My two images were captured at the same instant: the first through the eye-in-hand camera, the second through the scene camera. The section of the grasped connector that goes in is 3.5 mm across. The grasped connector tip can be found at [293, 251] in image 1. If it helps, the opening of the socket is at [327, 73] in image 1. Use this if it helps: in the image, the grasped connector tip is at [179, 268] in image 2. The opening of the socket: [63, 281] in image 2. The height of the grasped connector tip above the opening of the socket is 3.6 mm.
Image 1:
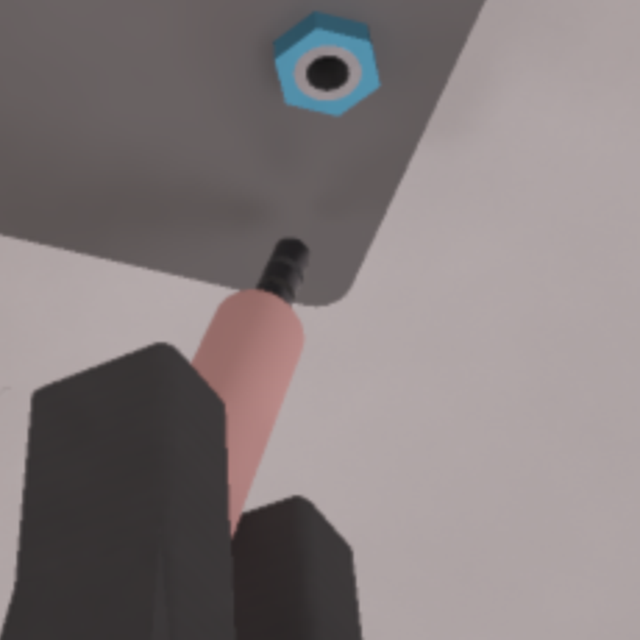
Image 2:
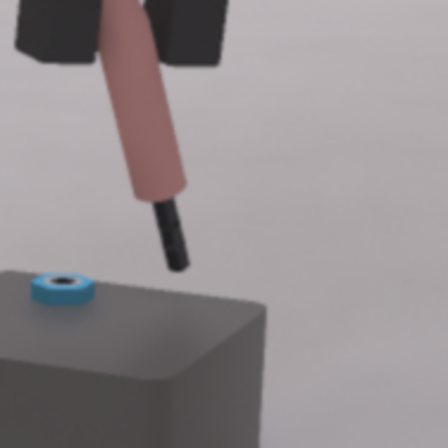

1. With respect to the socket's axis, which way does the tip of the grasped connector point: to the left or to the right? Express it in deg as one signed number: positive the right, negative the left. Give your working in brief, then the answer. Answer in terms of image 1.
Tip at [293, 251]
20 mm back along its center line: [241, 371]
If it were straight, that would be at [308, 422]
The difference has a component of 60.4 px to the left
At about 12.23 px/mm, that's 60.4 / 12.23 = 4.9 mm
Its tail end leans asin(4.9 / 20) = 14° that way, so its tip points to the right
Answer: 14
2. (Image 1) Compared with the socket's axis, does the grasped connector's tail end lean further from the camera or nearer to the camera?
nearer
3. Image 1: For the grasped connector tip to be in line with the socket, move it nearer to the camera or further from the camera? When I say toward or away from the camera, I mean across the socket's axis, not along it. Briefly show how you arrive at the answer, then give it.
Image 1: tip at [293, 251], socket at [327, 73]
Image 2: tip at [179, 268], socket at [63, 281]
Let g be the gap along the axis, d the offset away from image 1's camera, and s the offset to the right in image 1
s ≈ -4.9 mm
In image 1 it looks 16.1 mm out along the axis: 0.6 g + 0.8 d + 0.02 s = 16.1
In image 2 it looks 2.2 mm out along the axis: 0.97 g + 0.26 s = 2.2
Solving: g = 3.6 mm, d = 17.6 mm
Answer: nearer
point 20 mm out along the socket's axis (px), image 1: [348, 225]
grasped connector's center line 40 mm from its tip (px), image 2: [121, 29]
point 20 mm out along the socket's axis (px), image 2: [66, 153]
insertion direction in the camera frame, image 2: [0.01, 0.94, 0.35]
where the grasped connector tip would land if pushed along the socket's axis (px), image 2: [178, 291]
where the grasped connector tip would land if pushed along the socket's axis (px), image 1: [291, 225]
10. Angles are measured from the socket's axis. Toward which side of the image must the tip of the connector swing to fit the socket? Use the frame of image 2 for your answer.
Left
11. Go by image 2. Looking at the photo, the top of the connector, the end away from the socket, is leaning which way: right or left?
left
